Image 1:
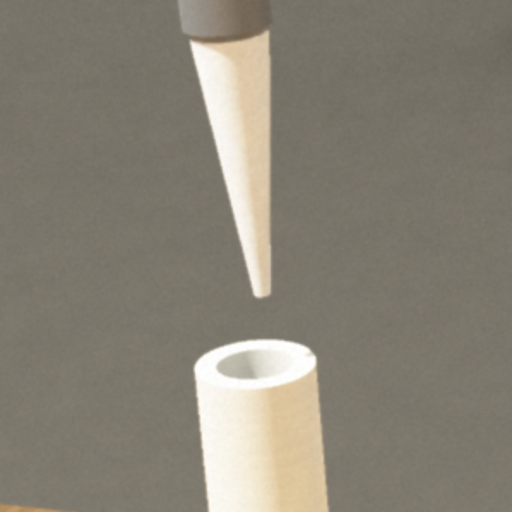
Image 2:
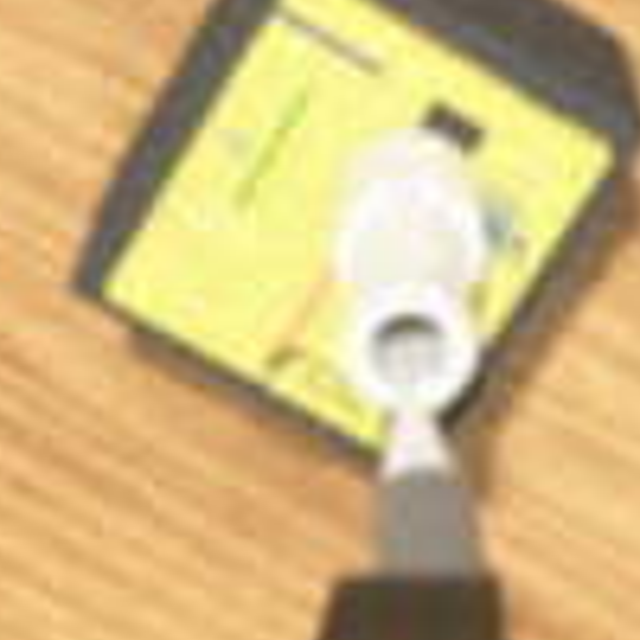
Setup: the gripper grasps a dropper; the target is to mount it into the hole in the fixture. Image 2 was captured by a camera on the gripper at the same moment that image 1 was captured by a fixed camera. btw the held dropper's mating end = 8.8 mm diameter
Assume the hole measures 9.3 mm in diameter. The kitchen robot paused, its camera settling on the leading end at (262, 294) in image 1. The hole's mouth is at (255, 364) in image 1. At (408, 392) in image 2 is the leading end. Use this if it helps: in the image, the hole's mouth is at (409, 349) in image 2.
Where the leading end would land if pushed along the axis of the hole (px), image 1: (268, 362)
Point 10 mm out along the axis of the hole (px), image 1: (247, 283)

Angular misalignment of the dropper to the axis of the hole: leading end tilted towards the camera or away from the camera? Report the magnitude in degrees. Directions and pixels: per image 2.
Away, 2°
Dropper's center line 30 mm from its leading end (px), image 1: (230, 39)
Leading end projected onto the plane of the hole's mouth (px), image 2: (408, 362)
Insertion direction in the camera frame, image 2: [-0.04, -0.38, 0.92]

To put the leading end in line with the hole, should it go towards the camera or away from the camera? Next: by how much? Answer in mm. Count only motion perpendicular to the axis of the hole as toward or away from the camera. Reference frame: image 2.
Towards, 1.6 mm

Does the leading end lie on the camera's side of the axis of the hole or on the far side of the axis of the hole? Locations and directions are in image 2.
Far side
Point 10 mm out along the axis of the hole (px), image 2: (408, 384)
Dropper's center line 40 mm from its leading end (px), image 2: (428, 552)

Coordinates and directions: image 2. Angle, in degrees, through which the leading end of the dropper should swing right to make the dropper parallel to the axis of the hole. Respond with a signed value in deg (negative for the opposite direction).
3

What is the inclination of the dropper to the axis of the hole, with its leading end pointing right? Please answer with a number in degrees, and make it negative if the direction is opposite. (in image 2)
-3
